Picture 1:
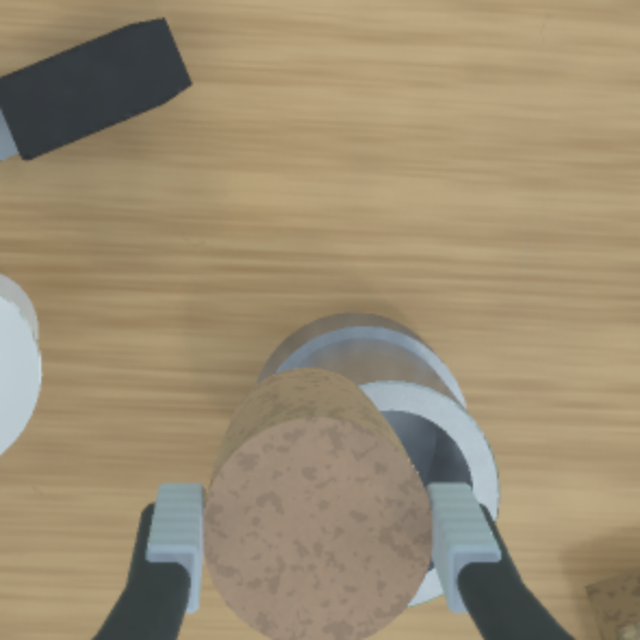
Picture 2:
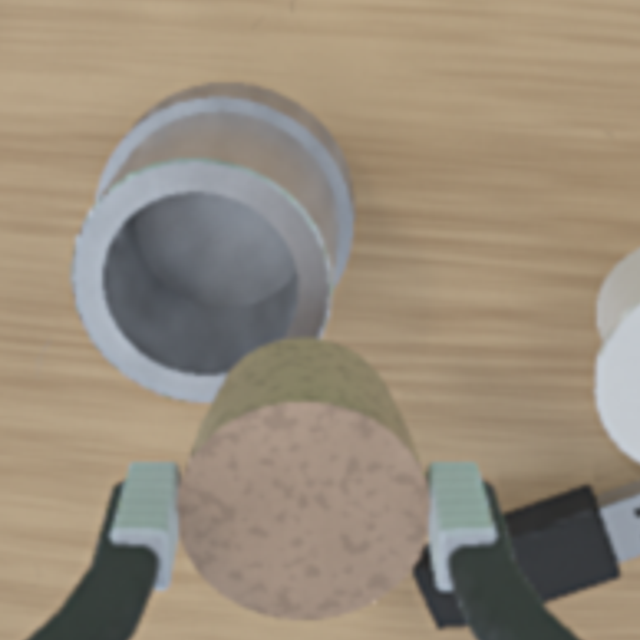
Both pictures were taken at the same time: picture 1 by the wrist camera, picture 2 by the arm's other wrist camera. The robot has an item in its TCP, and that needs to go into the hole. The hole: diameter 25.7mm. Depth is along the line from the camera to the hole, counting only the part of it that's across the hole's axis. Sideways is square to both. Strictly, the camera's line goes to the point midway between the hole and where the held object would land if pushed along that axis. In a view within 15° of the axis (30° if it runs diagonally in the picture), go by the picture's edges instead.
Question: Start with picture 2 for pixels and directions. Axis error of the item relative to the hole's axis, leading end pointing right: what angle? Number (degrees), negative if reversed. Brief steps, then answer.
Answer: Leading end at [303, 421]
20 mm back along its center line: [303, 500]
If it were straight, that would be at [292, 507]
The difference has a component of 9.2 px right
At about 9.22 px/mm, that's 9.2 / 9.22 = 1.0 mm
Its back end leans asin(1.0 / 20) = 3° that way, so its leading end points left
Final answer: -3

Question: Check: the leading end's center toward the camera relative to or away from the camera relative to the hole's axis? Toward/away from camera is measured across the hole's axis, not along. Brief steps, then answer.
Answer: Picture 2: leading end at [303, 421], hole at [199, 286]
Picture 1: leading end at [306, 447], hole at [389, 496]
Let g be the gap along the axis, d the offset away from picture 2's camera, and s the offset to the right in picture 2
s ≈ 16.6 mm
In picture 2 it looks 11.3 mm out along the axis: 0.4 g + 0.91 d - 0.12 s = 11.3
In picture 1 it looks -10.1 mm out along the axis: 0.42 g - 0.72 d - 0.55 s = -10.1
Solving: g = 13.0 mm, d = 8.9 mm
Final answer: away
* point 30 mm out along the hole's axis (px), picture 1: [438, 600]
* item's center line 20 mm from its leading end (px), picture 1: [315, 518]
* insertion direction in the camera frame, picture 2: [0.06, -0.26, 0.96]
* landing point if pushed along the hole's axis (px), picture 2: [309, 376]
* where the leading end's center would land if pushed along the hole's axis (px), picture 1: [296, 415]

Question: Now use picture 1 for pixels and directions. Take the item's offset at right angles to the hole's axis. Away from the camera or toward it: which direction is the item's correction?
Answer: Away from the camera.

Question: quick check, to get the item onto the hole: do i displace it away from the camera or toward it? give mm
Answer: away from the camera, 16.7 mm
